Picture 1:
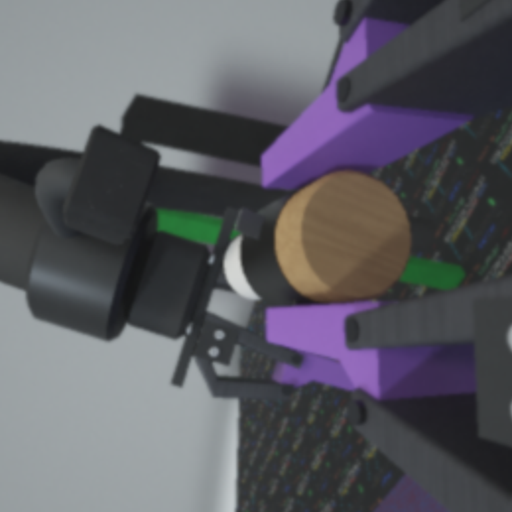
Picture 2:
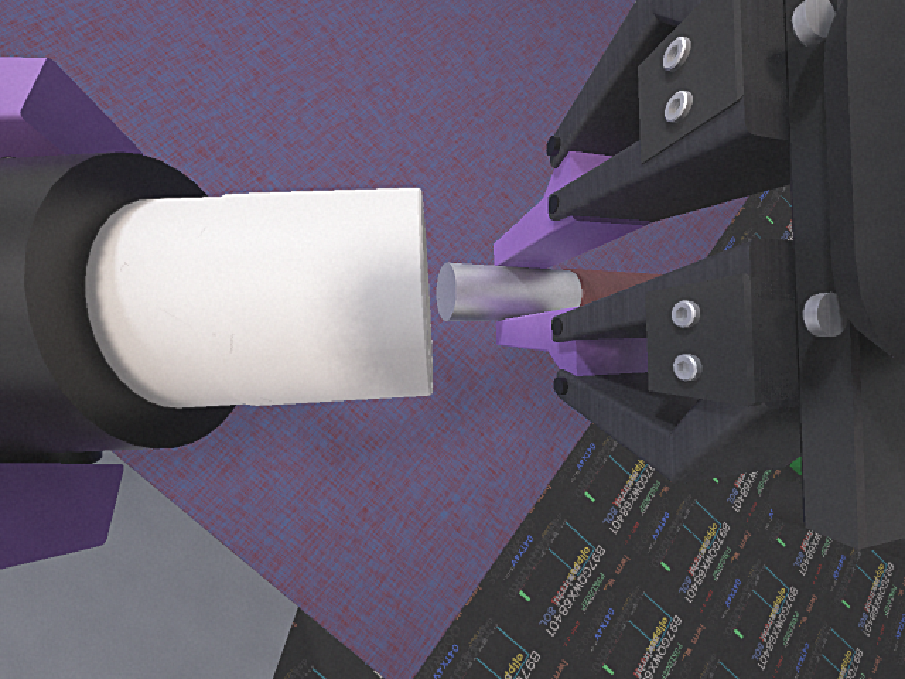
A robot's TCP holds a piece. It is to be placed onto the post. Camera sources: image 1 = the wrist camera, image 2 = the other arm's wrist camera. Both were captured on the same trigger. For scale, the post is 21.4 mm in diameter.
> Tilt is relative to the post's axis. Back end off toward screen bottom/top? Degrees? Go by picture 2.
Toward screen bottom, 4.2°

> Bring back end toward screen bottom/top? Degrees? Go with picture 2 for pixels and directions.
Toward screen top, 4.2°

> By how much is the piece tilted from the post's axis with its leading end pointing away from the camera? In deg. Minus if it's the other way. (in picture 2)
-18.4

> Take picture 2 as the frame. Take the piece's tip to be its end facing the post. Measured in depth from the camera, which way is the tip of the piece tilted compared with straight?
Toward the camera

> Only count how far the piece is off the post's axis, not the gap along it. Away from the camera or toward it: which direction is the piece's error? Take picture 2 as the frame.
Toward the camera.

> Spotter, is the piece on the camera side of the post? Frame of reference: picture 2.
Yes

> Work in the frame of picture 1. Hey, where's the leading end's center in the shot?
(257, 265)

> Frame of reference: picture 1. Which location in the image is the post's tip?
(418, 358)

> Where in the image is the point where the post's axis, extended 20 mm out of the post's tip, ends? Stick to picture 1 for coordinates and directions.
(437, 359)

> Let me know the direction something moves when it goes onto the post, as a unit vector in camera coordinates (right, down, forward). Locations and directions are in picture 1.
[0.05, 0.12, 0.99]

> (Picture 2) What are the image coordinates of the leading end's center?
(427, 295)

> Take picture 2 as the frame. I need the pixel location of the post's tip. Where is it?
(445, 292)

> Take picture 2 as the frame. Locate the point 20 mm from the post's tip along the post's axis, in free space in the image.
(392, 290)

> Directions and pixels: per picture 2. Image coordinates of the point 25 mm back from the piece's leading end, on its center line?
(233, 304)

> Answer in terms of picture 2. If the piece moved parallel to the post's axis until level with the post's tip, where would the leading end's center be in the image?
(609, 300)

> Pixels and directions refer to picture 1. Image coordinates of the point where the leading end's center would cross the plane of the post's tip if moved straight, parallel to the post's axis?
(255, 278)

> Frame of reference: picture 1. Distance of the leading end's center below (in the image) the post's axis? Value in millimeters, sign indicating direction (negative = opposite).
-35.4

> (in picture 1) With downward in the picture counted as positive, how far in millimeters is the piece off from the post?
-35.4 mm
